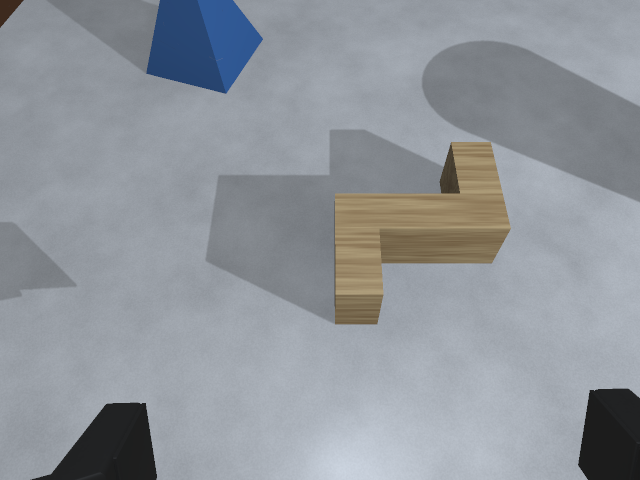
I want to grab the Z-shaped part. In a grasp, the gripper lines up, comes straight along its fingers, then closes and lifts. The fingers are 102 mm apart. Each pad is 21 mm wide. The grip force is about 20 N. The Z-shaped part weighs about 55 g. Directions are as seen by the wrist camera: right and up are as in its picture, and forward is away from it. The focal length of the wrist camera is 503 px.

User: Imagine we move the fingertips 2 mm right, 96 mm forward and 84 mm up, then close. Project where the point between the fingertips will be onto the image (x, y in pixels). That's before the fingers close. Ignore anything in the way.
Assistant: (350, 152)

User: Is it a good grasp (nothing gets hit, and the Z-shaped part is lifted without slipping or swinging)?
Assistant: No

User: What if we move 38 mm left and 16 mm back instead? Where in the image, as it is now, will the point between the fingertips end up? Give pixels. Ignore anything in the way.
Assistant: (189, 463)

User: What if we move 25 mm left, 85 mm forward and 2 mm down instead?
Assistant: (286, 359)

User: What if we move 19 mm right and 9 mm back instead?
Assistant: (460, 450)

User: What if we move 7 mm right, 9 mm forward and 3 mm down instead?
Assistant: (391, 430)
